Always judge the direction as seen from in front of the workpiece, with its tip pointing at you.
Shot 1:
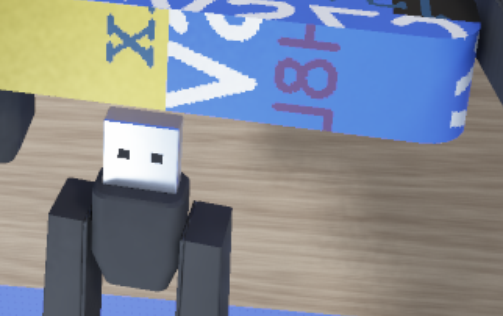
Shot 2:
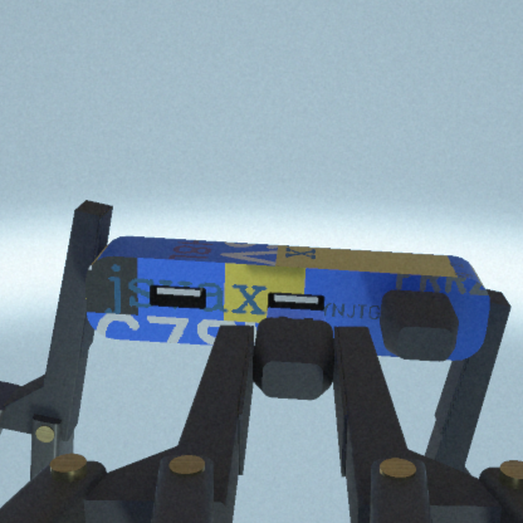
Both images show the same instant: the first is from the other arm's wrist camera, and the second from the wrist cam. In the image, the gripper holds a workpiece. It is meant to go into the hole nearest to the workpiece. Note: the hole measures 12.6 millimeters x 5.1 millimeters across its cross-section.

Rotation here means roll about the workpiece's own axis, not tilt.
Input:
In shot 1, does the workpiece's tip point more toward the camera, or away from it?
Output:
toward
